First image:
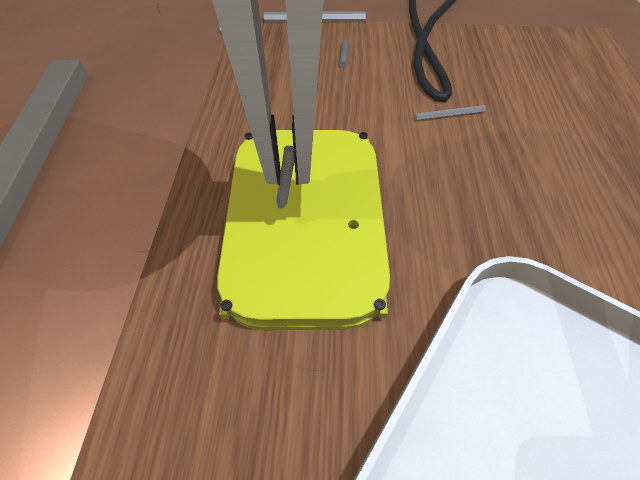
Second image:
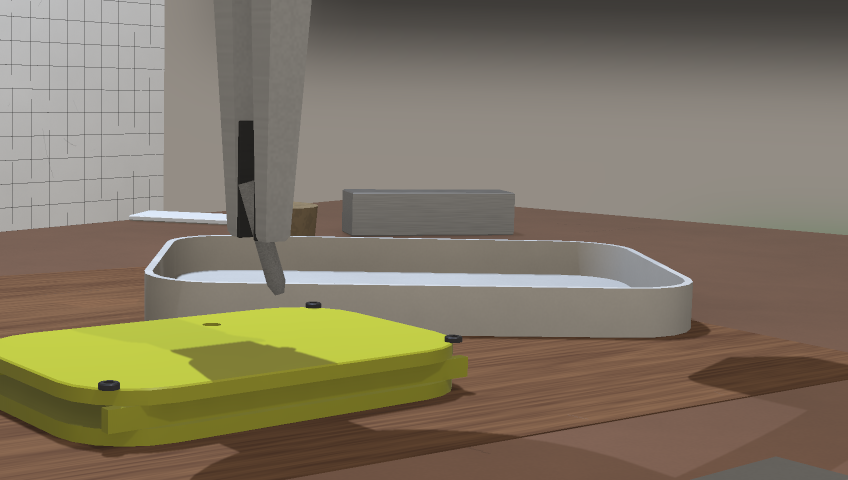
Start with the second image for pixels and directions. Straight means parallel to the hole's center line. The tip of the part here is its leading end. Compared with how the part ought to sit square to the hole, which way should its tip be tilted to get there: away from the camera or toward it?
Away from the camera
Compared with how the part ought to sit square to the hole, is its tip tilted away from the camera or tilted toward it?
Toward it
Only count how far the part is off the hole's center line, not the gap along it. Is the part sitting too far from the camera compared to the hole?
No
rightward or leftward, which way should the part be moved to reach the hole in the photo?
leftward
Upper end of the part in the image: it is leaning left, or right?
left
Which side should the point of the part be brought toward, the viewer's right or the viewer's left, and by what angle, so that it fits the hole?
The viewer's left, 17°
